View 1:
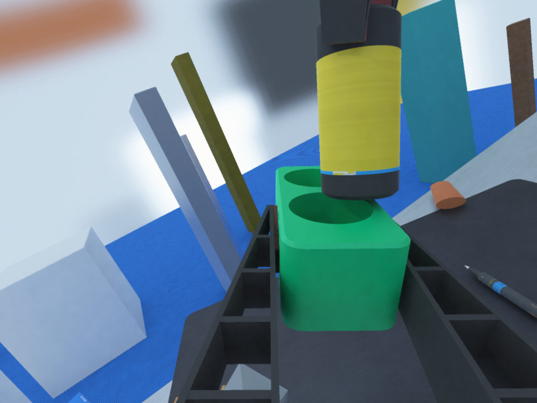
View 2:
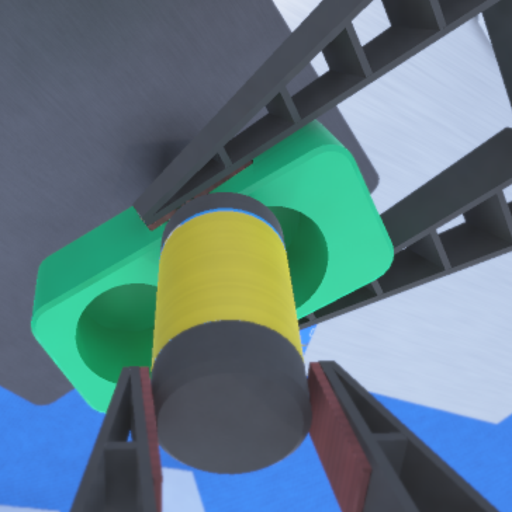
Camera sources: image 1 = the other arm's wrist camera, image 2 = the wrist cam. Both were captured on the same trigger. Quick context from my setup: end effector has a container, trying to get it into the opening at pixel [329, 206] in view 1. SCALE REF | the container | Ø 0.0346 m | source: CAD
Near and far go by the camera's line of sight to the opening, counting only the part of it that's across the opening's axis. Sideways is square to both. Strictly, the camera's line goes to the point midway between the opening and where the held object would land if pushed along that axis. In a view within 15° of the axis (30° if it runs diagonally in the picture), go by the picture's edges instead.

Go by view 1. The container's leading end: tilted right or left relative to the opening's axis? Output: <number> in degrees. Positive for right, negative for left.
6
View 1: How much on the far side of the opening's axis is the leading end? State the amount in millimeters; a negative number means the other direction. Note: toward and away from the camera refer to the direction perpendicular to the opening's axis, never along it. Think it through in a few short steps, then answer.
View 1: leading end at (358, 193), opening at (329, 206)
View 2: leading end at (221, 243), opening at (265, 265)
Let g be the gap along the axis, d the offset away from view 1's camera, and s the offset to the right in view 1
s ≈ 12.4 mm
In view 1 it looks 6.8 mm out along the axis: 0.93 g + 0.38 d - 0.02 s = 6.8
In view 2 it looks -8.4 mm across the axis (right is positive): -0.98 d + 0.21 s = -8.4
Solving: g = 3.0 mm, d = 11.2 mm
=> 11.2
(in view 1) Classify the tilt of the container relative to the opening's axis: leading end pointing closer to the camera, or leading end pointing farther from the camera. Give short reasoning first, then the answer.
If it were straight, the container would be seen about 71° from end-on
It's seen about 79° from end-on
Its rear end leans 79 - 71 = 8° farther from the camera, so its leading end points closer to the camera
=> Closer
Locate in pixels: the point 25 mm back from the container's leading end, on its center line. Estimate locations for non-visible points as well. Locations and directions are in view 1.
(358, 139)
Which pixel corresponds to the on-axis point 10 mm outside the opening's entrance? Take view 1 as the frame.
(331, 185)
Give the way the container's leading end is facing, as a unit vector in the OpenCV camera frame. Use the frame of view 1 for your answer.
[0.08, 0.98, 0.20]
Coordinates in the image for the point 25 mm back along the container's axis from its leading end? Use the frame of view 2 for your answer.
(223, 293)
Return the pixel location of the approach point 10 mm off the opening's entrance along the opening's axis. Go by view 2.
(272, 280)
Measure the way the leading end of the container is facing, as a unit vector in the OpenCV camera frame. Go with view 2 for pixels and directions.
[0.09, -0.65, 0.76]
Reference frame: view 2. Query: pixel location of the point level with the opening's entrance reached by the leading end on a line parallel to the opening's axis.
(219, 239)
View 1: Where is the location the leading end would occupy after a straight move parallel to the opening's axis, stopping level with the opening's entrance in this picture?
(358, 199)
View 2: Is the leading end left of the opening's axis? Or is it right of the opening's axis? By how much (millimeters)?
9.0 mm left
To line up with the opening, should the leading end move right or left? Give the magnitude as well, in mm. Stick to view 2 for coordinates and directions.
9.0 mm right
